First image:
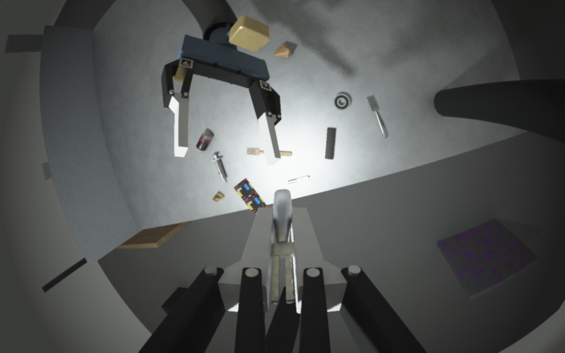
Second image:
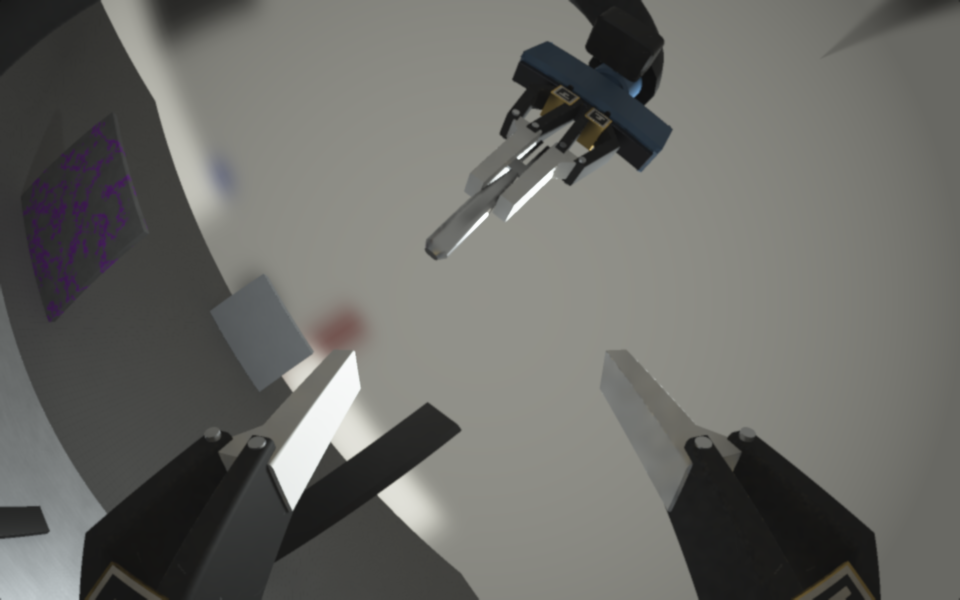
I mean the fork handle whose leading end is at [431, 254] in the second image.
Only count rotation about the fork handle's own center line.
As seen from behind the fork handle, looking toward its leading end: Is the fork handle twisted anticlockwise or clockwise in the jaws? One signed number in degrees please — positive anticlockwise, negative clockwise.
6

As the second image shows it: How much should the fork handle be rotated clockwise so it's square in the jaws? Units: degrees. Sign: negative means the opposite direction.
-6

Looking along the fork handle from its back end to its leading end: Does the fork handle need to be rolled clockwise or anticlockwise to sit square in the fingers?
Clockwise
